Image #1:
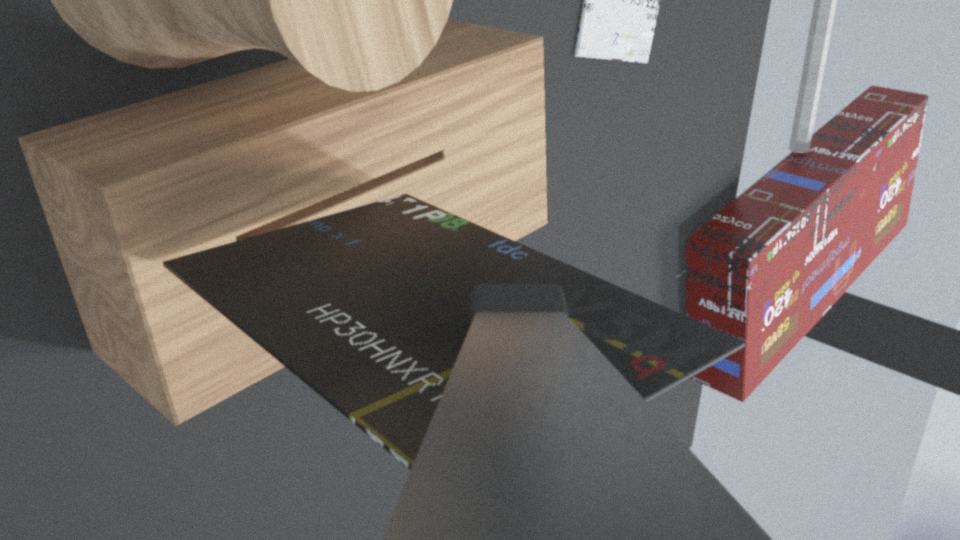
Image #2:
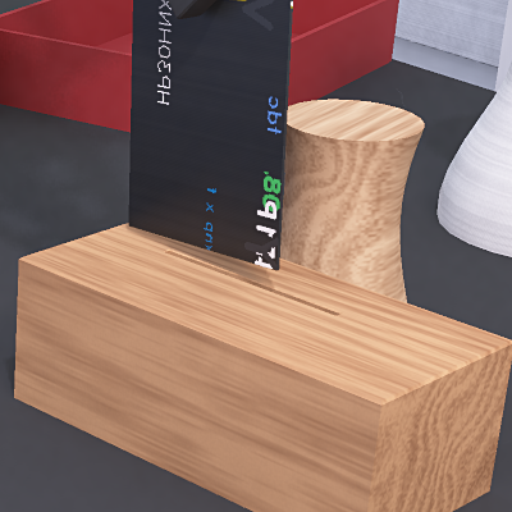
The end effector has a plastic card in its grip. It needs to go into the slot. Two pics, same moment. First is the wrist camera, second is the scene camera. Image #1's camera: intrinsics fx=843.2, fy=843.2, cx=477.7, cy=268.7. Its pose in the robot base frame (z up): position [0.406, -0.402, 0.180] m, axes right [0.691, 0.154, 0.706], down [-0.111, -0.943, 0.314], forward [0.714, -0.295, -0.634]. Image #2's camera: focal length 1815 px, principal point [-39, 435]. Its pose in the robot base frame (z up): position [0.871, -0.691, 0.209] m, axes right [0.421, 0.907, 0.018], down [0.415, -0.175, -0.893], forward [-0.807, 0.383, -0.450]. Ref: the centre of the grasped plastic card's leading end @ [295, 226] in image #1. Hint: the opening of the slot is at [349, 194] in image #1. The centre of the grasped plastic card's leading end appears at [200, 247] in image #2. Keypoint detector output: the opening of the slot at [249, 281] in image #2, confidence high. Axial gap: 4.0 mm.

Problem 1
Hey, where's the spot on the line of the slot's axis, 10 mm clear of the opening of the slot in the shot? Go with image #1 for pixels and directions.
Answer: [379, 206]
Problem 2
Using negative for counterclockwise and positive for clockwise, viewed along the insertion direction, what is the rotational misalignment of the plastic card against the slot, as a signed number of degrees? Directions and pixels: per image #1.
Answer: +5°
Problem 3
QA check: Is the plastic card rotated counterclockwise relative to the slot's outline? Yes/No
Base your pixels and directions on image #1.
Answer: No
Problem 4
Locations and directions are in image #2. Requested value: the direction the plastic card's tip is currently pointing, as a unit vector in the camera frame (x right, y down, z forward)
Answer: [0.02, 0.93, 0.37]
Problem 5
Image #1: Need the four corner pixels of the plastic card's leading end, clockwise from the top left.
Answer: [169, 259], [400, 194], [400, 198], [170, 263]
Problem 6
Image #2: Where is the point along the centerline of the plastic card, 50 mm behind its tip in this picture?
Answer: [207, 50]
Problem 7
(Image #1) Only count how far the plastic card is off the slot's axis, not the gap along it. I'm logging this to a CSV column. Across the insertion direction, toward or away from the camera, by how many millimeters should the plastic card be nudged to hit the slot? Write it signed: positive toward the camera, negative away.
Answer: -12.9
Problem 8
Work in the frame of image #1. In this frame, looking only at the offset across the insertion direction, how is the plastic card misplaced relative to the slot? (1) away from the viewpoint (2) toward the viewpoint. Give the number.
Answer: 2
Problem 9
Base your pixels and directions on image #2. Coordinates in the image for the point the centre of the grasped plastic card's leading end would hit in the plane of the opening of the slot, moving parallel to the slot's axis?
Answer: [199, 261]
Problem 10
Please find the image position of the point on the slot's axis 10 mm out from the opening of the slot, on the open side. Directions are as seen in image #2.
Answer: [252, 243]
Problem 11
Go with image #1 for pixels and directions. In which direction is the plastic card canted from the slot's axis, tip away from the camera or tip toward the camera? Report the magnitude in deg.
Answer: Away, 5°
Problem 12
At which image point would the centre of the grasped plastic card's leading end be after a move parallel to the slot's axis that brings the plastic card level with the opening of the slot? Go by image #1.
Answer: [284, 220]
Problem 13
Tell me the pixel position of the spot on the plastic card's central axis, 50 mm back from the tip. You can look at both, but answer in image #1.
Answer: [449, 314]
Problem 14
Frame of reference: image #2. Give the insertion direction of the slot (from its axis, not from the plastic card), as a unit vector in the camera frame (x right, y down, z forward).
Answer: [-0.02, 0.89, 0.45]
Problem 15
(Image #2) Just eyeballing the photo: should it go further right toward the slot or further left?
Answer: It should go further right.
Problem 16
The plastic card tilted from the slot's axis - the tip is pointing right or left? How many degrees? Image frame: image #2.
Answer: Right, 3°
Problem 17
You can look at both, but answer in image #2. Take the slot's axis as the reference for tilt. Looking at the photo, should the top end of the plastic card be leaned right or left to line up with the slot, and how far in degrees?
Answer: Right, 3°
